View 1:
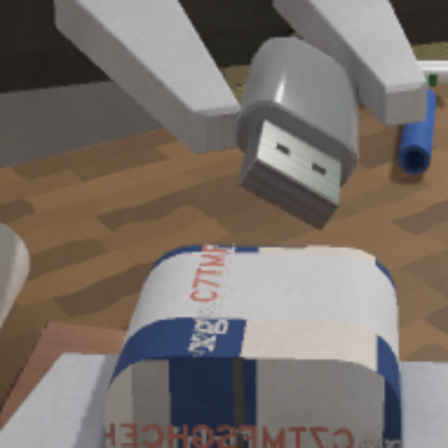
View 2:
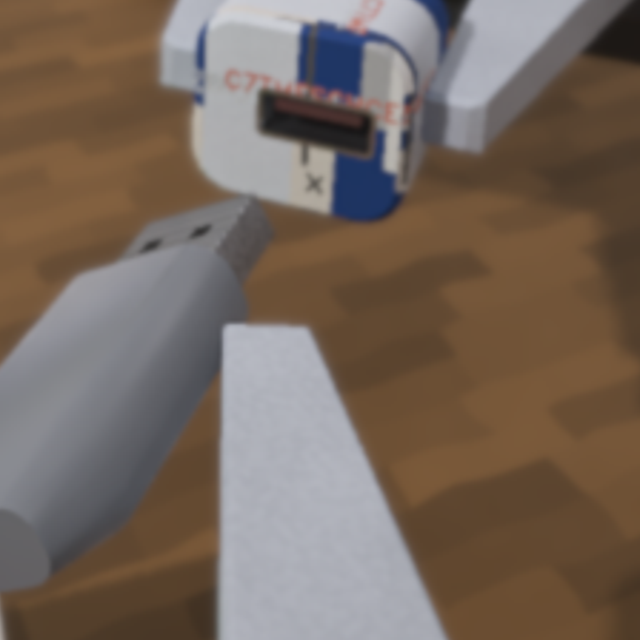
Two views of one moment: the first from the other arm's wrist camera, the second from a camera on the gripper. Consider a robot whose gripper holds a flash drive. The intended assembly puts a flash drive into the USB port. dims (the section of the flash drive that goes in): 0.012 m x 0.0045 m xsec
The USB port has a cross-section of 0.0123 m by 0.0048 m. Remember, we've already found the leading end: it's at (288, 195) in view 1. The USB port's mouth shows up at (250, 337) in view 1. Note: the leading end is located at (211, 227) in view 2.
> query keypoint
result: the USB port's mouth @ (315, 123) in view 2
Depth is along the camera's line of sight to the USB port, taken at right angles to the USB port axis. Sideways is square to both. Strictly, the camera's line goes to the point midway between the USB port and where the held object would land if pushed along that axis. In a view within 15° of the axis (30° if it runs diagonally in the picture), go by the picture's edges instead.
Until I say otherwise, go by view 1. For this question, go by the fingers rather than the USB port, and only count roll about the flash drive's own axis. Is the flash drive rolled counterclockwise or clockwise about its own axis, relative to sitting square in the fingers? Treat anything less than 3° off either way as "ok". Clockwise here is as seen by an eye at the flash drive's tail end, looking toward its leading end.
counterclockwise
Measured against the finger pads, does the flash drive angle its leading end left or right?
left
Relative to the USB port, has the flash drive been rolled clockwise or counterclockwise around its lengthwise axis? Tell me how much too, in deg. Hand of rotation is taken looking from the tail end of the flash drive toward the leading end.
31° counterclockwise
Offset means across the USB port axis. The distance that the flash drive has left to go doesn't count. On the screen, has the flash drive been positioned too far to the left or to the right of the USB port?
It has been positioned too far to the right.
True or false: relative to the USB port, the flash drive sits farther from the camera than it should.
False
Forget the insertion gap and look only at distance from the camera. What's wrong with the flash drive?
Too close to the camera.
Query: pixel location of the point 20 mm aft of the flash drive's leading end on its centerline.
(298, 122)
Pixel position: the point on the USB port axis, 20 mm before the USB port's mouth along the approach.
(267, 232)
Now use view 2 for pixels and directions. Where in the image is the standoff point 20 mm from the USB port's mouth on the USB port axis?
(252, 219)
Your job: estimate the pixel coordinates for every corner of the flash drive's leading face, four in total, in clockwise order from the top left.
(147, 222), (255, 189), (277, 233), (168, 264)
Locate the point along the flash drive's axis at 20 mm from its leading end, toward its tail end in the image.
(116, 359)
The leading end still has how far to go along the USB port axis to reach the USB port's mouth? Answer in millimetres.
25.6 mm
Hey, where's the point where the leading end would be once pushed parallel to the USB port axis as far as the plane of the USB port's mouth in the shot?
(298, 103)
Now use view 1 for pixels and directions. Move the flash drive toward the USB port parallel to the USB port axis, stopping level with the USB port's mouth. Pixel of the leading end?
(270, 320)
